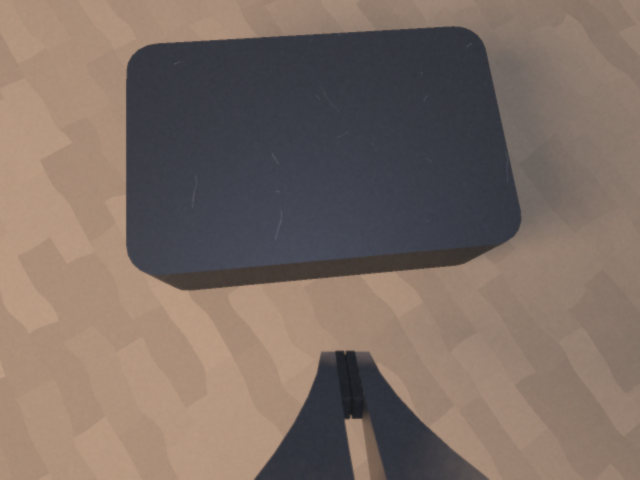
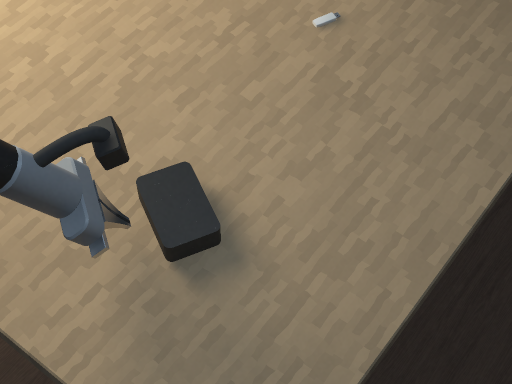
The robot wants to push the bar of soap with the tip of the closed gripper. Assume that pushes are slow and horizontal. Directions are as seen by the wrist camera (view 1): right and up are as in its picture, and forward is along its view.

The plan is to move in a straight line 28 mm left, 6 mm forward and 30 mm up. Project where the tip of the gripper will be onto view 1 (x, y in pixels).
(227, 226)

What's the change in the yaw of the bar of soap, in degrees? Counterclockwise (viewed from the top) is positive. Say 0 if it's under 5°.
-15
